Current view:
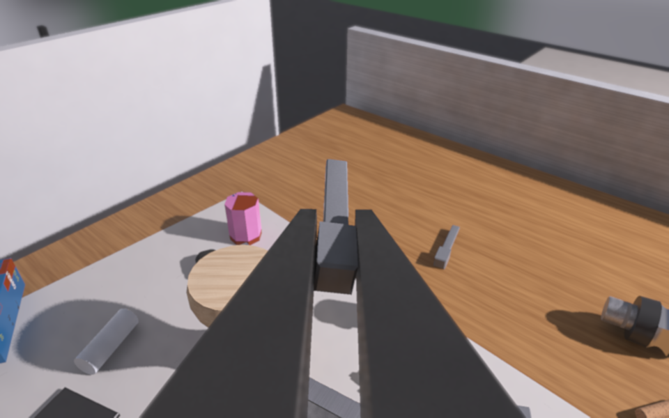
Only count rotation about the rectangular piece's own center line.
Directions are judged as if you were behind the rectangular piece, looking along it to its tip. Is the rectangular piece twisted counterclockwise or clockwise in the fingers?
clockwise
